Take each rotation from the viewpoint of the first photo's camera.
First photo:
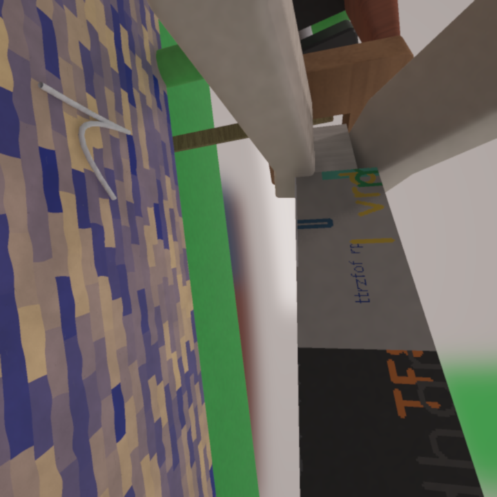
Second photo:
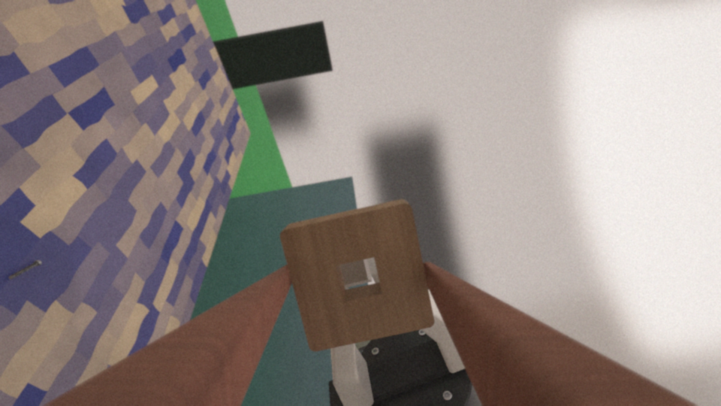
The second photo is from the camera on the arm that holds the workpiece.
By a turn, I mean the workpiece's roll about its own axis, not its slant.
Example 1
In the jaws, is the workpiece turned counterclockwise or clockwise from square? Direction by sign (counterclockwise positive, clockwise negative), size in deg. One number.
-12
